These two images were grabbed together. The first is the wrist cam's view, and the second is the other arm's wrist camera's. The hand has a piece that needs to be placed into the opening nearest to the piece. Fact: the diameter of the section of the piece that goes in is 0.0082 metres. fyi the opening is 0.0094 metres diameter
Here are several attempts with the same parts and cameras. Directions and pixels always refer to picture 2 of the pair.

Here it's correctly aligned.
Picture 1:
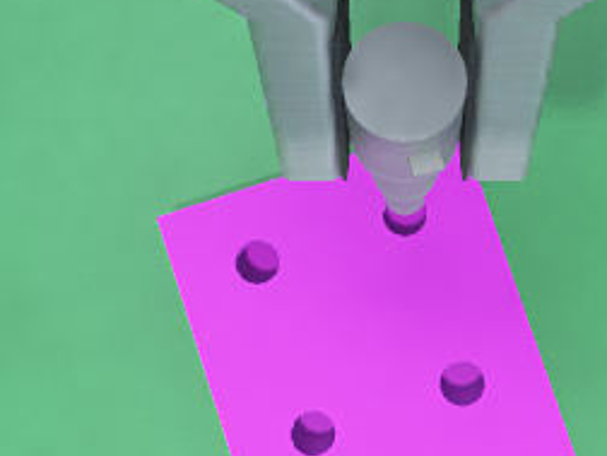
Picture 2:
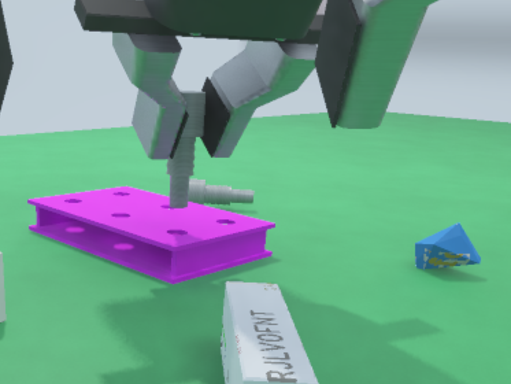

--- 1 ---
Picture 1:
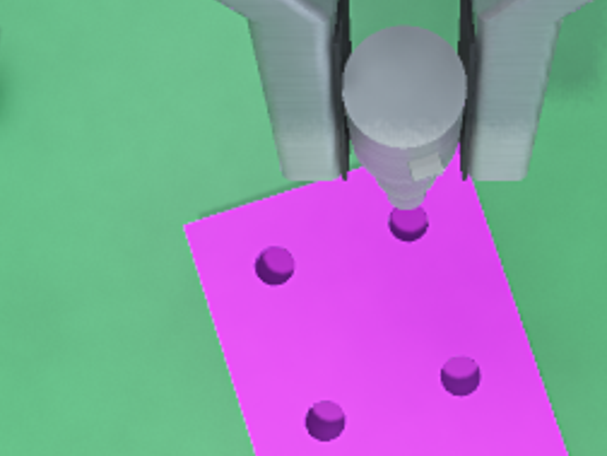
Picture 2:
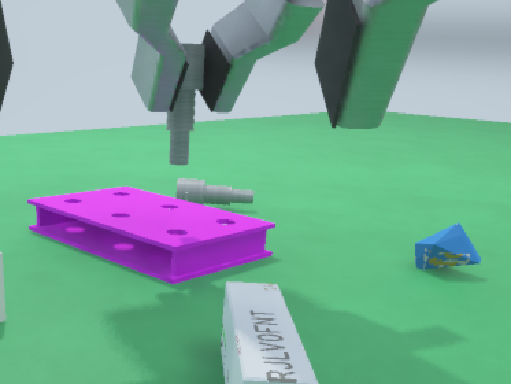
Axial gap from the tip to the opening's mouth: 29.0 mm
